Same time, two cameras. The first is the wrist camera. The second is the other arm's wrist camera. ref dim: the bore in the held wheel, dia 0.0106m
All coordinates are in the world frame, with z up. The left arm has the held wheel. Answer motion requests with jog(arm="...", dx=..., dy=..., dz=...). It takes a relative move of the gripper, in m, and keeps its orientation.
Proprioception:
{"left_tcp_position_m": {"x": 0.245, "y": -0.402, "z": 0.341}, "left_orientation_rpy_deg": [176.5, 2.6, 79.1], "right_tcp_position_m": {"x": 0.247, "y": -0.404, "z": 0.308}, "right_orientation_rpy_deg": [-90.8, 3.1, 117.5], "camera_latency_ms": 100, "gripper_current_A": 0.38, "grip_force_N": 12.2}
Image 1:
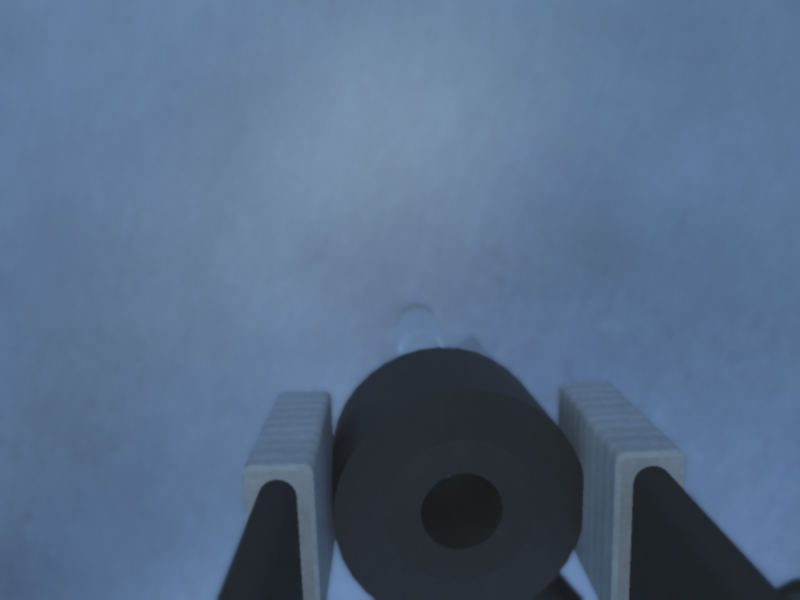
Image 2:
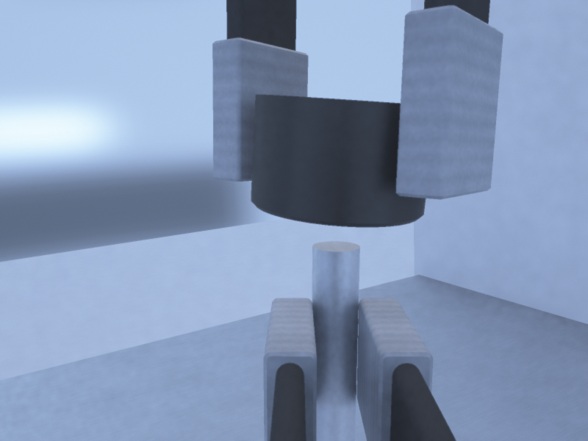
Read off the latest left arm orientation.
[176.5, 2.6, 79.1]

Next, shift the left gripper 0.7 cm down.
jog(arm="left", dx=0.000, dy=0.000, dz=-0.007)
